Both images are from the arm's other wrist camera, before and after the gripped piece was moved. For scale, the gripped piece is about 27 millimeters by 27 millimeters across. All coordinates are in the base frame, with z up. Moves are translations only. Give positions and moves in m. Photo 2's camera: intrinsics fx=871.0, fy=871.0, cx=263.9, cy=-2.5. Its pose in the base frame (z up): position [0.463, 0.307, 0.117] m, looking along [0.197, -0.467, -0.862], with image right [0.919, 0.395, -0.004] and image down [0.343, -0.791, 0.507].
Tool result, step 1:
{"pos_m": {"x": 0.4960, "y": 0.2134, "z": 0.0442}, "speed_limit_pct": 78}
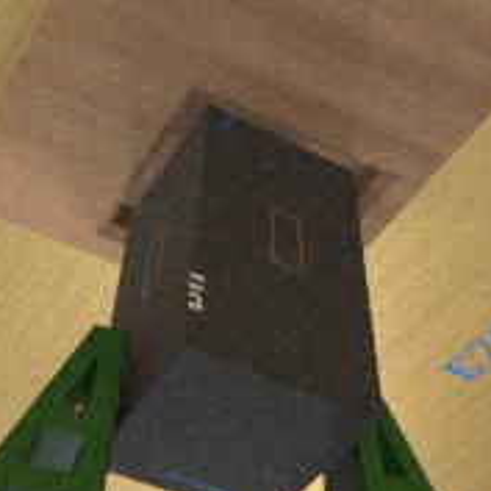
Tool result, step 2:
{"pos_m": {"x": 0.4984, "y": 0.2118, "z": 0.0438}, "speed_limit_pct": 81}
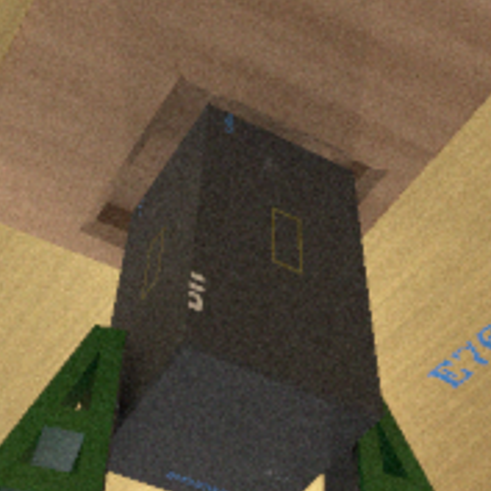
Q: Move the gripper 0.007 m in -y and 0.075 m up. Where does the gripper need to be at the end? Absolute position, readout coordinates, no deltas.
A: {"x": 0.4984, "y": 0.2048, "z": 0.1188}
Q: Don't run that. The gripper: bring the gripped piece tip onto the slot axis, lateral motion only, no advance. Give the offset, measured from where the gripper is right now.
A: {"x": -0.0007, "y": -0.0034, "z": 0.0000}
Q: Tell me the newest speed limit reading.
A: 81%
